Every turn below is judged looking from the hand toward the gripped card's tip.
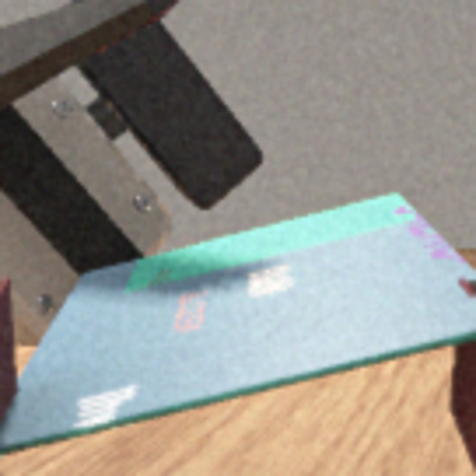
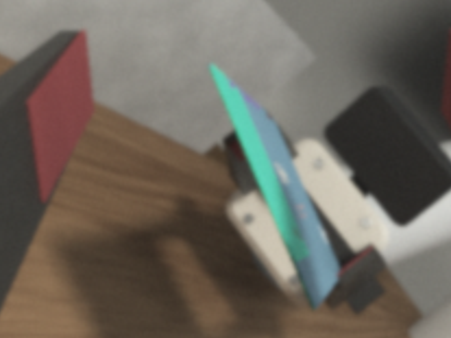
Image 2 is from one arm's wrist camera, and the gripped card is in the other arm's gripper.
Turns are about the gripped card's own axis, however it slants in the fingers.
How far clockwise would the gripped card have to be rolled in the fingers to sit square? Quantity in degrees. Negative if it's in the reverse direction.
14

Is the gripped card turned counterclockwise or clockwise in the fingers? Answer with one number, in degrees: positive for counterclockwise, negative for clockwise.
14

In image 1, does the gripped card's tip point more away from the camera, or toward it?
Away
